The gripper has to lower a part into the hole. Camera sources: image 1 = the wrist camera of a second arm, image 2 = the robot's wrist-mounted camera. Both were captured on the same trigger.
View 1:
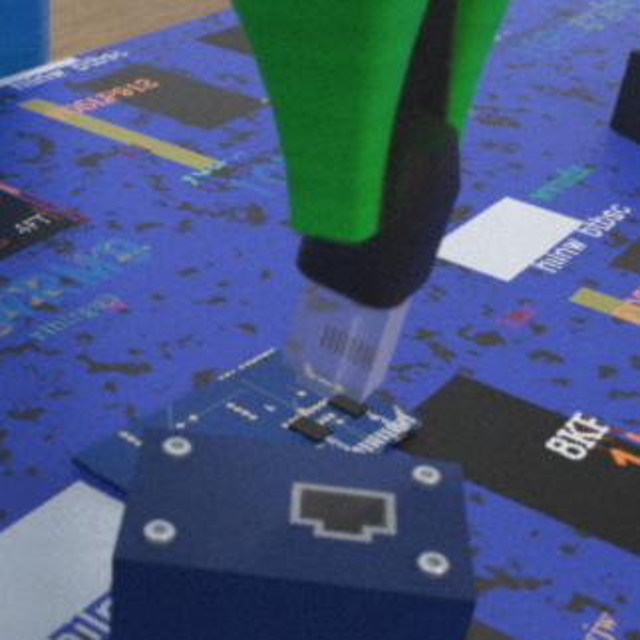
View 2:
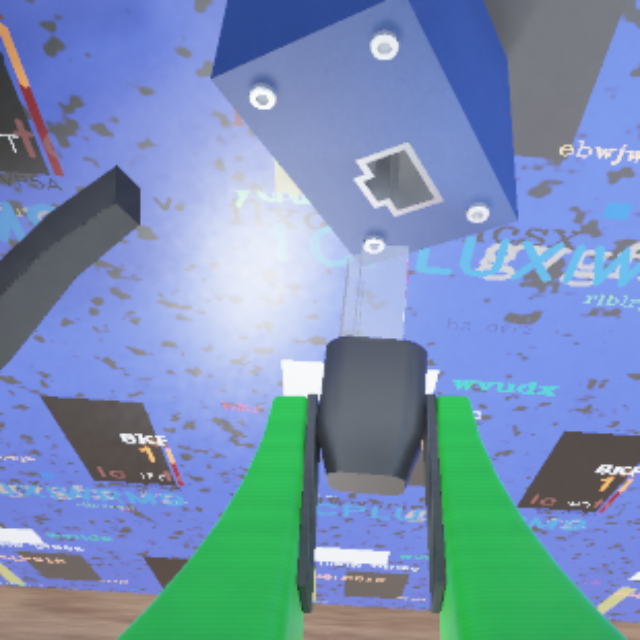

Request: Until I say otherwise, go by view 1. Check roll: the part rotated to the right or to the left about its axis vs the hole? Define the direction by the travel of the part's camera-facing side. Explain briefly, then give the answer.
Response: Across its tip, its midline runs from (293, 353) to (371, 393)
Matched to the hole, that would run from (287, 364) to (376, 382)
So it's rolled about 27° to the left
So: left
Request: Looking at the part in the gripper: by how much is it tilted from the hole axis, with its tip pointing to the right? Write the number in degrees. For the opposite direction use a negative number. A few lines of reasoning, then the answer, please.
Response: Tip at (331, 373)
30 mm back along its center line: (397, 155)
If it were straight, that would be at (369, 139)
The difference has a component of 29.4 px to the right
At about 9.11 px/mm, that's 29.4 / 9.11 = 3.2 mm
Its back end leans asin(3.2 / 30) = 6° that way, so its tip points to the left
So: -6
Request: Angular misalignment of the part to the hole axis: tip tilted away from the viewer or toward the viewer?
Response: away
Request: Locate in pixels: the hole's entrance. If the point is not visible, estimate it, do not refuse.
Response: (343, 508)
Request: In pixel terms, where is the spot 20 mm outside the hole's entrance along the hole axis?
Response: (366, 383)
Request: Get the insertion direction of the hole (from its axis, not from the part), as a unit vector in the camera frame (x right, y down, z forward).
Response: [-0.06, 0.77, 0.63]
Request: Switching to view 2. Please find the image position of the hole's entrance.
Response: (401, 181)
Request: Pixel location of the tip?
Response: (385, 265)
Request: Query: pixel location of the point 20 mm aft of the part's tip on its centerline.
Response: (374, 390)
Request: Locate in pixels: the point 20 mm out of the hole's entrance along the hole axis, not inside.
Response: (398, 277)
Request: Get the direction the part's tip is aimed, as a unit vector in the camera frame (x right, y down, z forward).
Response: [0.08, -0.93, 0.37]
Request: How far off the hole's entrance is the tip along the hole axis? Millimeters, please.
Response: 20.9 mm
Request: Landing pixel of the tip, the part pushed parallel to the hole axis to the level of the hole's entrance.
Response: (389, 162)
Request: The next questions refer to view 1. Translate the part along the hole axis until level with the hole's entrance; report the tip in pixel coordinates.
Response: (310, 503)
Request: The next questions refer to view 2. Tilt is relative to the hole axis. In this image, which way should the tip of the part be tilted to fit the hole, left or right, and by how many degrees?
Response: Left, 2 degrees
